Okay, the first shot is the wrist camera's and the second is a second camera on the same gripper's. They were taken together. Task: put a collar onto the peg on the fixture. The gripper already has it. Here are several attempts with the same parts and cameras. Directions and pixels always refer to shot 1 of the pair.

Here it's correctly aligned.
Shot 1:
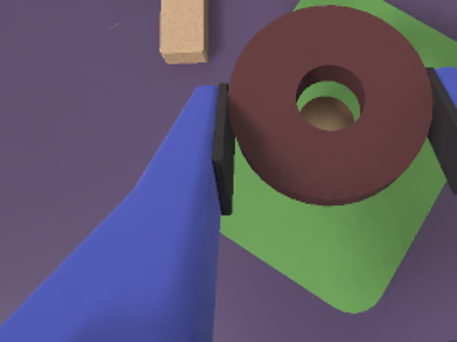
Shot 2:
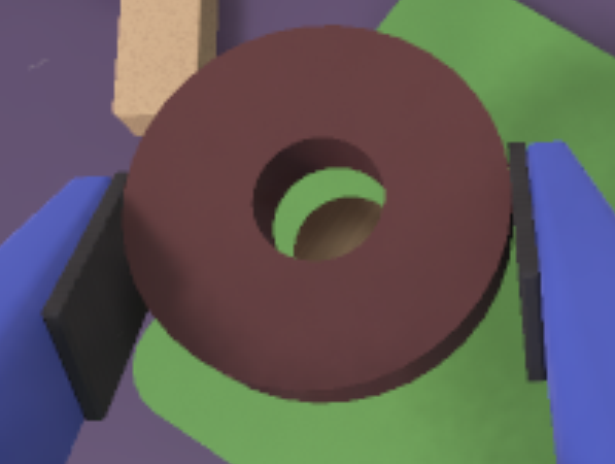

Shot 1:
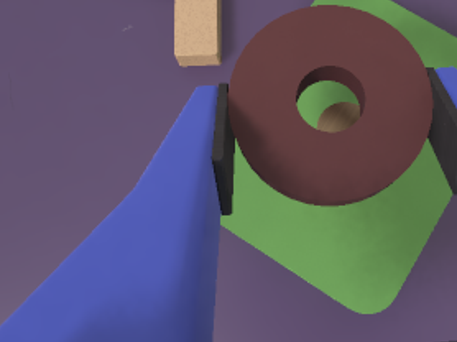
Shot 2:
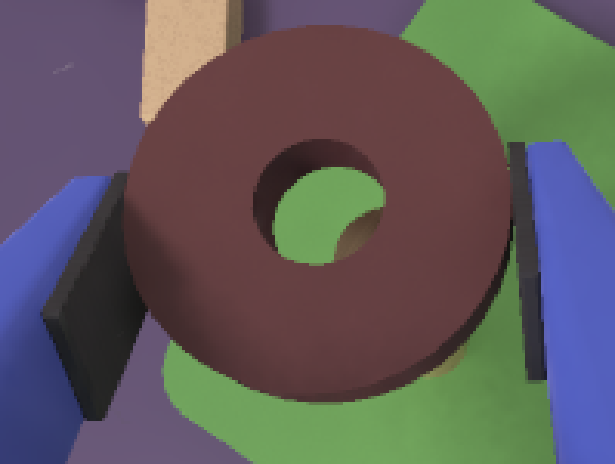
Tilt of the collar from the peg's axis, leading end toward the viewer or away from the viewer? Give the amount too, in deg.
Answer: 1 degree away
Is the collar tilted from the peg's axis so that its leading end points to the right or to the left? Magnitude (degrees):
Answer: 0 degrees
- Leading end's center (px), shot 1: [328, 111]
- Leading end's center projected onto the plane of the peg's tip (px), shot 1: [325, 124]

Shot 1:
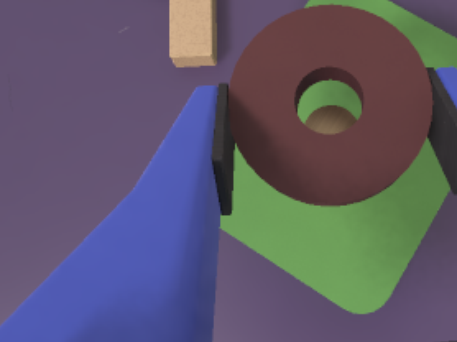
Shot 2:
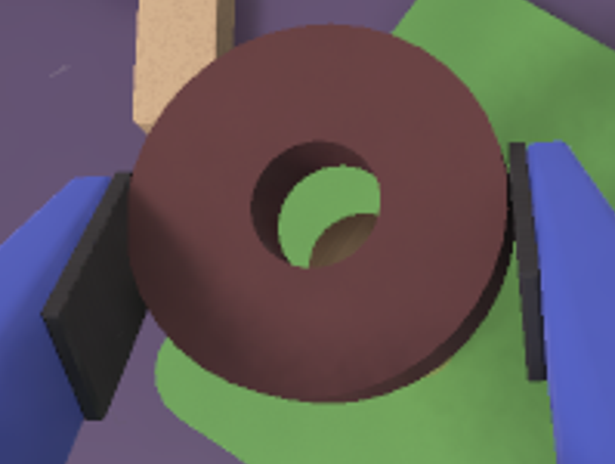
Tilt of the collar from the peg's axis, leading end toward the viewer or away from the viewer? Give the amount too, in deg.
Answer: 3 degrees away
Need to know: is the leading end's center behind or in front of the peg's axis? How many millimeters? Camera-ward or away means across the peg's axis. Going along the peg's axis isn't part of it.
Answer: 2 mm behind
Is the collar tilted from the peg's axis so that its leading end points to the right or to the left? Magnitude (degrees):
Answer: 3 degrees right
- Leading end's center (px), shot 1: [329, 110]
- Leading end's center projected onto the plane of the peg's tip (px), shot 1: [327, 124]

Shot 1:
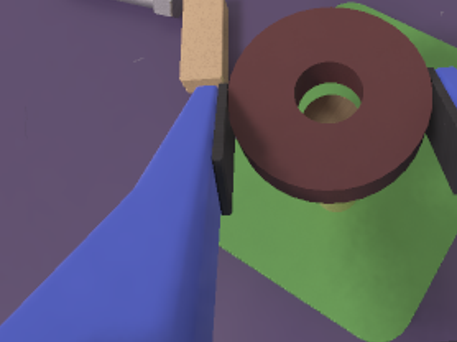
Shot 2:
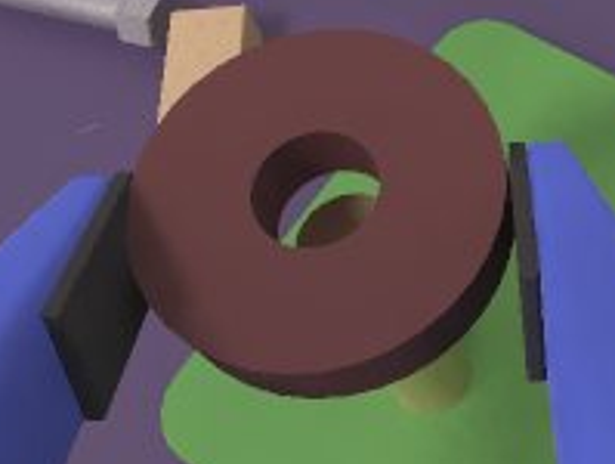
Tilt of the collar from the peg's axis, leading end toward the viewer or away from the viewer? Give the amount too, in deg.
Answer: 0 degrees
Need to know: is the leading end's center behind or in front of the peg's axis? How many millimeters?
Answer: 0 mm
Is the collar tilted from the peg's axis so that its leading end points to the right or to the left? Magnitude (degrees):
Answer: 0 degrees
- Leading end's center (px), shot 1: [330, 111]
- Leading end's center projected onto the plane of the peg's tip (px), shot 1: [330, 121]

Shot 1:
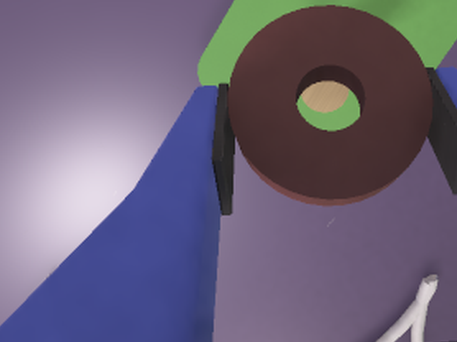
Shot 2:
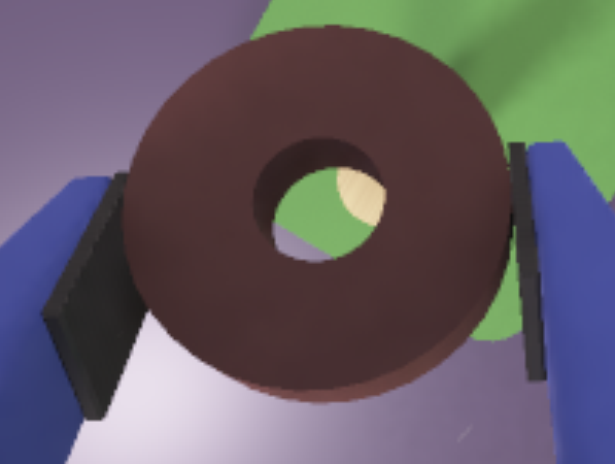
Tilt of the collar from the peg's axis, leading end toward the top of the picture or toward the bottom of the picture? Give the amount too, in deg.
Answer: 32 degrees down
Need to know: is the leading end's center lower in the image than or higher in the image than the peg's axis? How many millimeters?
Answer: 2 mm higher
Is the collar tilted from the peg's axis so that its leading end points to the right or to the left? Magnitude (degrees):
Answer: 2 degrees left
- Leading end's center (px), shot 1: [328, 111]
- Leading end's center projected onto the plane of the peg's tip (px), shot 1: [324, 83]
